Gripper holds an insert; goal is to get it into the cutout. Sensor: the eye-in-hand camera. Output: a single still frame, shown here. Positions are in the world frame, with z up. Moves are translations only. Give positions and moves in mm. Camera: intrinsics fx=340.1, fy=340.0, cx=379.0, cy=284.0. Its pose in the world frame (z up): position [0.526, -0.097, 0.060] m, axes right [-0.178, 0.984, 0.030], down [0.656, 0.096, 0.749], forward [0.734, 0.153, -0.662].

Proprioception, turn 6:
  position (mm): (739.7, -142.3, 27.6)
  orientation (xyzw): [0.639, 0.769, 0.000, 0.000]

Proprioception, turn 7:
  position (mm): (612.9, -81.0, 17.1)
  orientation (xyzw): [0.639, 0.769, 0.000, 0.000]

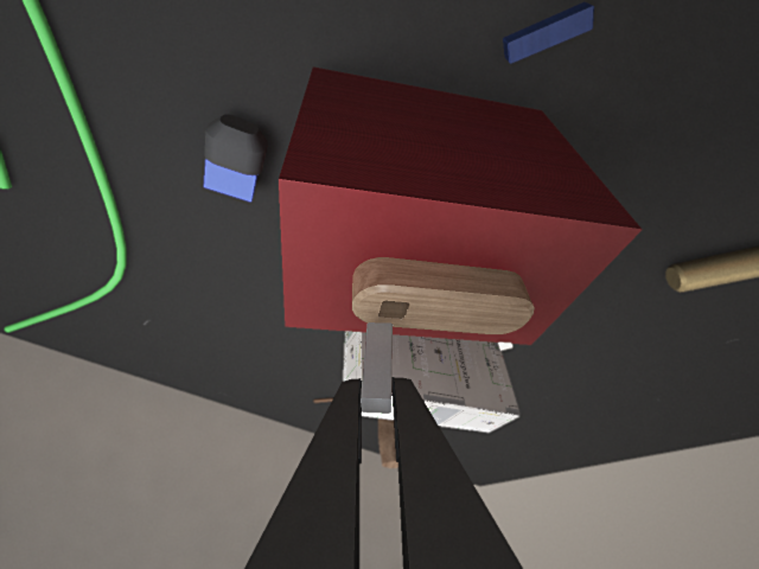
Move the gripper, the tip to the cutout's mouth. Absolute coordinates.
(606.8, -77.6, 13.1)
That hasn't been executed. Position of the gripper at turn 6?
(739.7, -142.3, 27.6)
